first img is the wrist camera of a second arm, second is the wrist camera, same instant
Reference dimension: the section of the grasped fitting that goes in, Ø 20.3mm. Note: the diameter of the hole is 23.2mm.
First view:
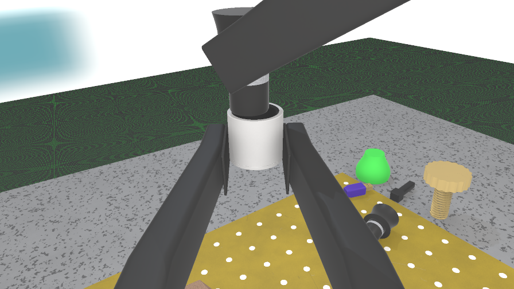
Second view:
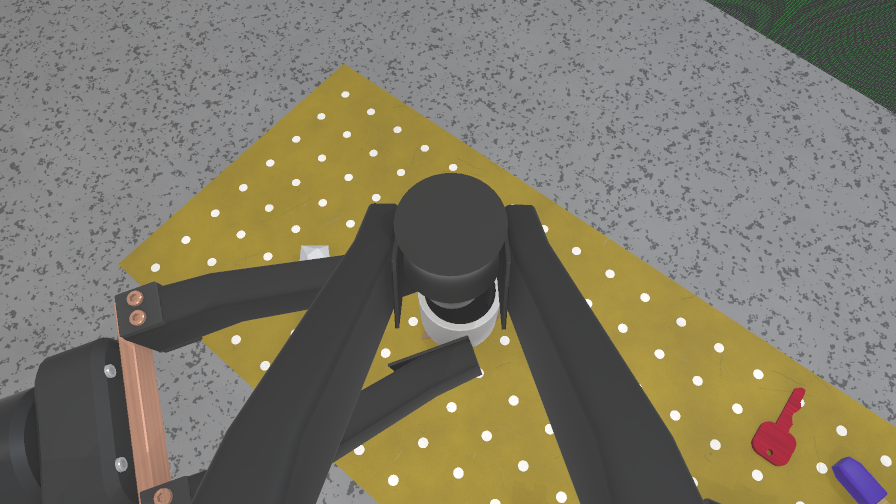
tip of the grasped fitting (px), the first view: (249, 109)
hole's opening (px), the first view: (255, 110)
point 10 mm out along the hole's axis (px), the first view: (254, 92)
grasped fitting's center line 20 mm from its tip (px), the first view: (248, 71)
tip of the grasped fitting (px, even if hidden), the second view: (452, 281)
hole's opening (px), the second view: (459, 289)
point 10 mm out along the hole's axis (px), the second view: (460, 279)
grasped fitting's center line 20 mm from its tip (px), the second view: (451, 260)
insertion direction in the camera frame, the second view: [0.00, 0.39, 0.92]
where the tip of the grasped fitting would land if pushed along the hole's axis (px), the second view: (452, 283)
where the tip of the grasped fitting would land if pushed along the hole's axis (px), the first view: (249, 111)
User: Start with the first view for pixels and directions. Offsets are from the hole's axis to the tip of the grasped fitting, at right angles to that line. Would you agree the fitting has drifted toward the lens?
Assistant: Yes
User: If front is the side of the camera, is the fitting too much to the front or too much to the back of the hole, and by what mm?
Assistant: Too much to the front, 2 mm.
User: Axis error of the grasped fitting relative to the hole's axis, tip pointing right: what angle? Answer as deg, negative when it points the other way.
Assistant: 0
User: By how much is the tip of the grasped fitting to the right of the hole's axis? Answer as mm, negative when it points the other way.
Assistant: -3
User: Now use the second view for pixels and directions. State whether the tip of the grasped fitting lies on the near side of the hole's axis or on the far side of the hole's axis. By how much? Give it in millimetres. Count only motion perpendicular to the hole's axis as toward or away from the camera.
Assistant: 2 mm to the far side
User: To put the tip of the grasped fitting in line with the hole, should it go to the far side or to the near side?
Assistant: near side
